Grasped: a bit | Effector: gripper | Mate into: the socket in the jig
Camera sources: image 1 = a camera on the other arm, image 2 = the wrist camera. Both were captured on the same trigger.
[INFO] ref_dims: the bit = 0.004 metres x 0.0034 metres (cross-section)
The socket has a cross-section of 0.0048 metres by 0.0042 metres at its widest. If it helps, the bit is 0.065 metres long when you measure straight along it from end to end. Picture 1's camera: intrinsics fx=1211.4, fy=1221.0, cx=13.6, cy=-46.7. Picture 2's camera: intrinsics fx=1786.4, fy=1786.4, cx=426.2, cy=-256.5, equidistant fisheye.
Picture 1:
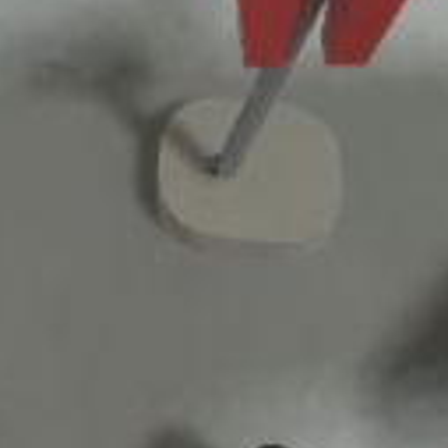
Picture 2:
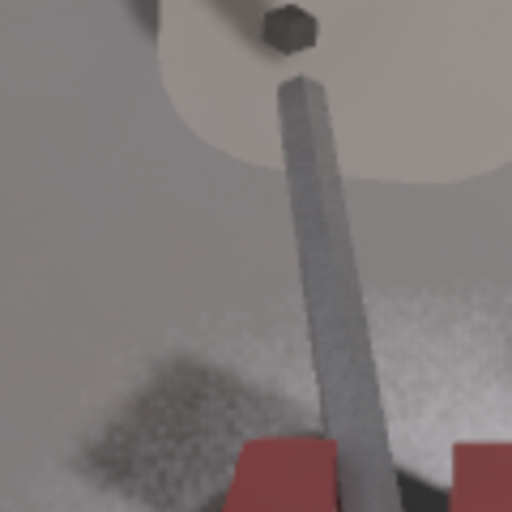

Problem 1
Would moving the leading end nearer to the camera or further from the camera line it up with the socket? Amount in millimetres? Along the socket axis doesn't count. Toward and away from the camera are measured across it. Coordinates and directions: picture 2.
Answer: nearer, 3.2 mm
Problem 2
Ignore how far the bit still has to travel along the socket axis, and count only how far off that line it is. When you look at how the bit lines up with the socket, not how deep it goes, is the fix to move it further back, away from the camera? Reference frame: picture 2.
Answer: No
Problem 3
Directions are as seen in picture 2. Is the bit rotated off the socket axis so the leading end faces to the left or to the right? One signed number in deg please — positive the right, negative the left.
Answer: -8.2
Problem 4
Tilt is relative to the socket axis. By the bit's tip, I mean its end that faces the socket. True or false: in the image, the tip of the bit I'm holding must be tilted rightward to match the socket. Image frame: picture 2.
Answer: True
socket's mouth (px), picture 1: [216, 164]
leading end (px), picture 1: [225, 170]
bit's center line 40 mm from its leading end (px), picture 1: [292, 36]
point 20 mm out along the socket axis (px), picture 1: [227, 102]
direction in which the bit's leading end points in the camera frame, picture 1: [-0.11, 0.62, 0.78]
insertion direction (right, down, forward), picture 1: [0.04, 0.64, 0.77]
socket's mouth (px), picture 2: [289, 29]
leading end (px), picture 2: [300, 93]
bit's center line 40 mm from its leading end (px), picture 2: [367, 502]
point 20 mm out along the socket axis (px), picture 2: [273, 196]
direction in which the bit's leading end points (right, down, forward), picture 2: [-0.15, -0.43, 0.89]
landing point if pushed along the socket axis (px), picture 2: [302, 64]
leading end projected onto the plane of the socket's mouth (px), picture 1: [223, 181]
